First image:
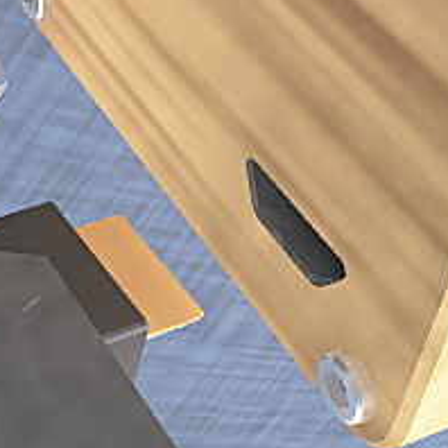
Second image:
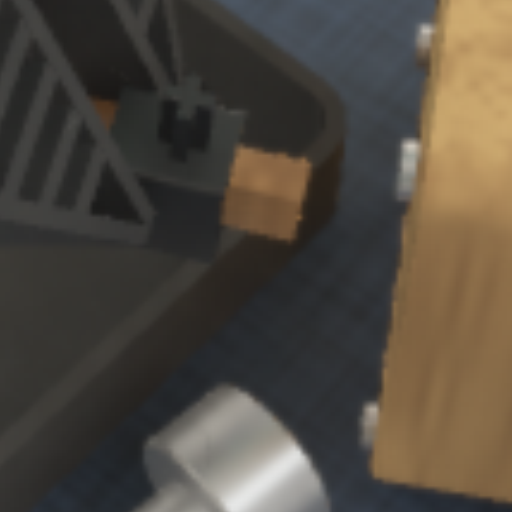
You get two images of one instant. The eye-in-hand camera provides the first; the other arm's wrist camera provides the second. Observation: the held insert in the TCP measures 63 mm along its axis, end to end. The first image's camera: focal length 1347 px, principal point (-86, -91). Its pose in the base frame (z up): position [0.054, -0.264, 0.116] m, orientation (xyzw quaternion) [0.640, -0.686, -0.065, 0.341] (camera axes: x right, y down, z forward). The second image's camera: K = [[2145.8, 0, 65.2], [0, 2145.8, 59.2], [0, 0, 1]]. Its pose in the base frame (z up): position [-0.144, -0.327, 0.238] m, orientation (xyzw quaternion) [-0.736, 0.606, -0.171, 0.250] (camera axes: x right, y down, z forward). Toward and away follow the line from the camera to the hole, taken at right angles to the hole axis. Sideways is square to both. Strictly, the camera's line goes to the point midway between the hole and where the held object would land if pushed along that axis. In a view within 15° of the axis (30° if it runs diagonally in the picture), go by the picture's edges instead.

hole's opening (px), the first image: (289, 229)
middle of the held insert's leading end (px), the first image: (157, 275)
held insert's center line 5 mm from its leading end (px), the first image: (109, 292)
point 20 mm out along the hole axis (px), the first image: (80, 293)
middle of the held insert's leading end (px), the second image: (300, 208)
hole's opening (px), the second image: (414, 173)
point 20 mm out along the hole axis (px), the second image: (214, 143)
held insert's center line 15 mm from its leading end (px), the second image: (153, 172)
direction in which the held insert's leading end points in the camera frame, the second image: [0.97, 0.23, -0.12]
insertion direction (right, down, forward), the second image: [0.98, 0.14, -0.16]
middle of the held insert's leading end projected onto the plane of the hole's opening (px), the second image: (407, 224)
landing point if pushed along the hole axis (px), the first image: (261, 243)
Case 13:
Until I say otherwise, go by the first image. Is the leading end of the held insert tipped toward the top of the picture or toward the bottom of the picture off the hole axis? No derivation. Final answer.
up
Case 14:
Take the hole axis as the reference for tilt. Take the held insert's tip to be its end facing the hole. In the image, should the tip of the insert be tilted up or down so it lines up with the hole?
down
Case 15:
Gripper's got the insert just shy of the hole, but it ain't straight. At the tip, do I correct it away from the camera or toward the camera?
Toward
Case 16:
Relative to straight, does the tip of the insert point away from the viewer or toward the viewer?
away
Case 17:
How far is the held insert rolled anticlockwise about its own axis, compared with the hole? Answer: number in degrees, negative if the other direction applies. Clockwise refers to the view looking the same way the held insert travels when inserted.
0
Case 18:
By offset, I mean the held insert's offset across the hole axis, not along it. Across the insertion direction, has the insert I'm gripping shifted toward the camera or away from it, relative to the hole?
It has shifted away from the camera.
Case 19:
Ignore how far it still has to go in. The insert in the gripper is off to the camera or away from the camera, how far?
Away from the camera, 5.1 mm.
